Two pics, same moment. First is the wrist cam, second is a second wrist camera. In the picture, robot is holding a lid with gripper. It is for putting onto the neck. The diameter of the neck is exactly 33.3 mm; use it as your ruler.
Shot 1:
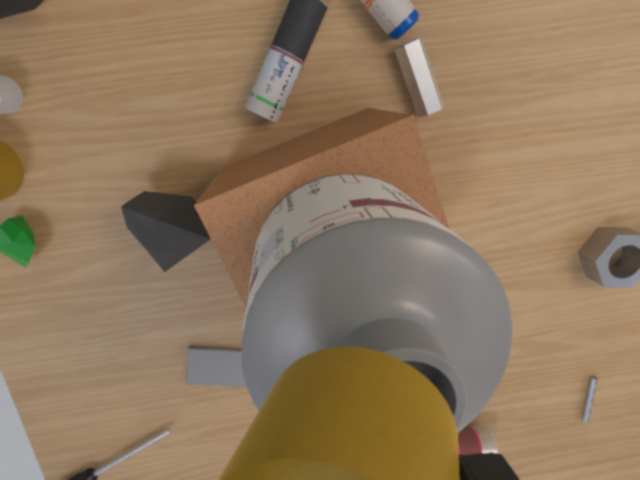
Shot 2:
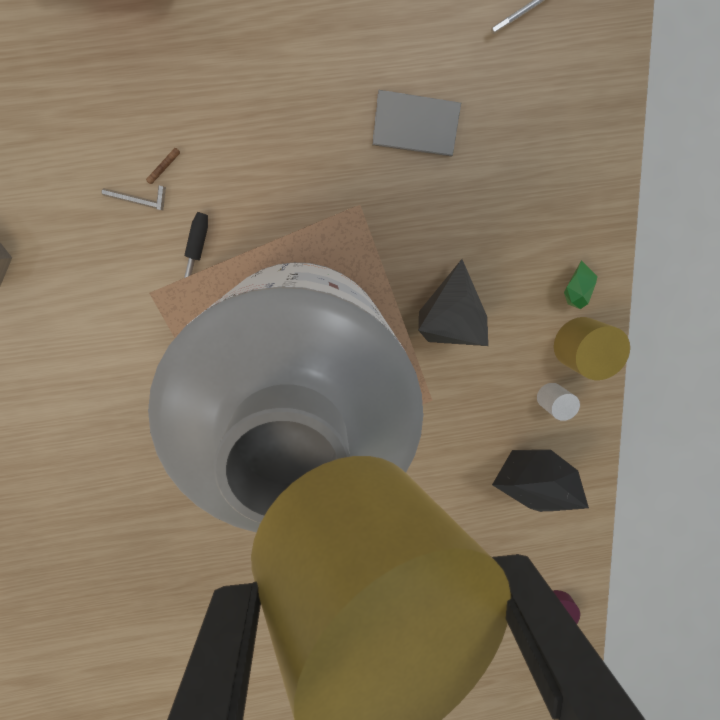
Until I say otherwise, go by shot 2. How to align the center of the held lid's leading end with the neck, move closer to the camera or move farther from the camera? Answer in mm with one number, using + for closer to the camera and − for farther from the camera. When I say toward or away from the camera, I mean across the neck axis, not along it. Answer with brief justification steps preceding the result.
Shot 2: leading end at (341, 536), neck at (283, 471)
Shot 1: leading end at (358, 430), neck at (402, 409)
Let g be the gap along the axis, d the offset away from shot 2's camera, and s the offset to the right in shot 2
s ≈ 13.9 mm
In shot 2 it looks 12.4 mm out along the axis: 0.54 g + 0.84 d - 0.1 s = 12.4
In shot 1 it looks 0.9 mm out along the axis: 0.65 g - 0.69 d - 0.32 s = 0.9
Solving: g = 15.2 mm, d = 6.6 mm
Final answer: 6.6
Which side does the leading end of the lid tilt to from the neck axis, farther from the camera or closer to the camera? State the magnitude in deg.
1° farther
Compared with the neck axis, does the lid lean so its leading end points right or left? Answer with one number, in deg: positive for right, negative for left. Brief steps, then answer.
Leading end at (341, 536)
30 mm back along its center line: (414, 657)
If it were straight, that would be at (351, 674)
The difference has a component of 64.2 px right
At about 6.37 px/mm, that's 64.2 / 6.37 = 10.1 mm
Its back end leans asin(10.1 / 30) = 20° that way, so its leading end points left
Final answer: -20
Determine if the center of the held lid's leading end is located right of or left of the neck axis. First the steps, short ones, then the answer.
Leading end at (341, 536), neck at (283, 471)
Gap along the axis ≈ 15.3 mm
Pushed straight on, it lands at (338, 494)
Its miss has a component of 56.3 px right
Scale that way ≈ 4.05 px/mm
Offset = 56.3 / 4.05 = 13.9 mm
Final answer: Right
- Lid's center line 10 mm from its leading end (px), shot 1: (348, 467)
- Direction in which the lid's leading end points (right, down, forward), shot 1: [0.25, -0.30, 0.92]
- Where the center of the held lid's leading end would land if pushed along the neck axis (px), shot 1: (347, 386)
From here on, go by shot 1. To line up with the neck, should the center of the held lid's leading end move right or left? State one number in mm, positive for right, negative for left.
10.7
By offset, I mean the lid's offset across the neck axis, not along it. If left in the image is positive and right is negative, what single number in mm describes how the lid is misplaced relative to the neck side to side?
+10.7 mm
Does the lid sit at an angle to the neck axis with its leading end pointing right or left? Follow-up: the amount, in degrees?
19° right
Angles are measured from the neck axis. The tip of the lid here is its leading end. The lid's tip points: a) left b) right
b
